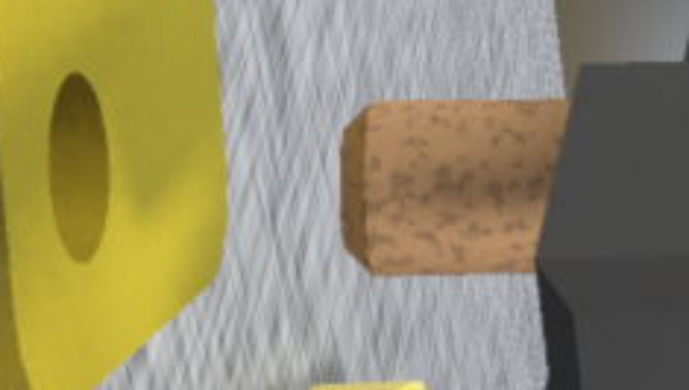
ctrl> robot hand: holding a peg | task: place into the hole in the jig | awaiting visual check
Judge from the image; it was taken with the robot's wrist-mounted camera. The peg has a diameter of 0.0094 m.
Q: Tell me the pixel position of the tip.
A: [345, 189]

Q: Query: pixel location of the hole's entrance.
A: [80, 168]

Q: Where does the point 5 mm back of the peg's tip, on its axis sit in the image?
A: [441, 187]

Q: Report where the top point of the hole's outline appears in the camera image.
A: [76, 72]

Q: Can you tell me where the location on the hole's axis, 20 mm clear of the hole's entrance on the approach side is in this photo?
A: [464, 153]

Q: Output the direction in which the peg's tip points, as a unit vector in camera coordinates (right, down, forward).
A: [-0.99, 0.01, -0.16]

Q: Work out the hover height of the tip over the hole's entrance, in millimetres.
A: 13.5

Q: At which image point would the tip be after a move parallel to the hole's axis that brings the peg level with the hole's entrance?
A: [87, 199]

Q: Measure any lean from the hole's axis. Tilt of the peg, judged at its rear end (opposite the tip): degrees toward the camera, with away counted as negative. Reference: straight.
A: -6°

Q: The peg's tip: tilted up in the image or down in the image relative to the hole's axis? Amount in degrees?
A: 1° up
